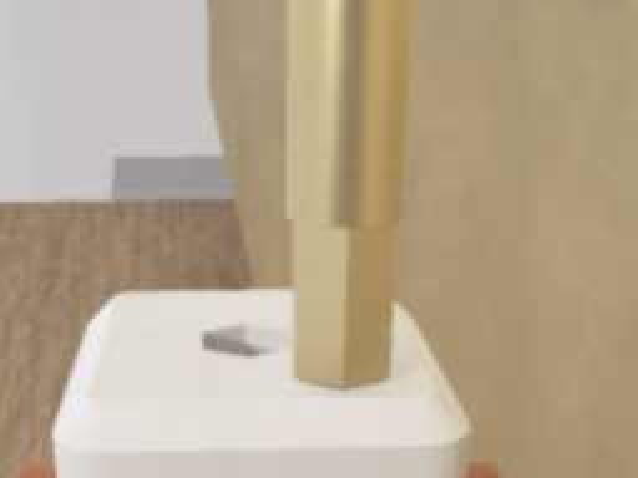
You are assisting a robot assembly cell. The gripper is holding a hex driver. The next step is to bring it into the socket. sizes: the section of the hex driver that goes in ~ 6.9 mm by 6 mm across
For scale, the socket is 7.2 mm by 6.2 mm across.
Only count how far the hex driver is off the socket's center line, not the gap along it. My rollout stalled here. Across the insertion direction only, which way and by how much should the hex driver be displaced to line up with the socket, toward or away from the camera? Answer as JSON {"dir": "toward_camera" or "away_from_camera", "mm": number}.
{"dir": "away_from_camera", "mm": 6.7}
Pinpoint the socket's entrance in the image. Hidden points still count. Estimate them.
[247, 339]
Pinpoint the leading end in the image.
[339, 373]
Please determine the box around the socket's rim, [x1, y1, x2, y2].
[201, 324, 293, 356]
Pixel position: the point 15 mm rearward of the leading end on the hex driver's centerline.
[347, 127]
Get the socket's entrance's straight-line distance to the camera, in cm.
7.4 cm
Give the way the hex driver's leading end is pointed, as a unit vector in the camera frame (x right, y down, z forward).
[0.00, 0.91, 0.42]
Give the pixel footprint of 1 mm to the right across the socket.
14.5
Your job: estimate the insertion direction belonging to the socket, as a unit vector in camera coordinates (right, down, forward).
[0.00, 0.91, 0.42]
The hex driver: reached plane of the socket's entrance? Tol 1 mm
Yes
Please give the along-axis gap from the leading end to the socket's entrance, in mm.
0.2
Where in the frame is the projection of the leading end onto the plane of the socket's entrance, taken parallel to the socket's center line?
[339, 375]
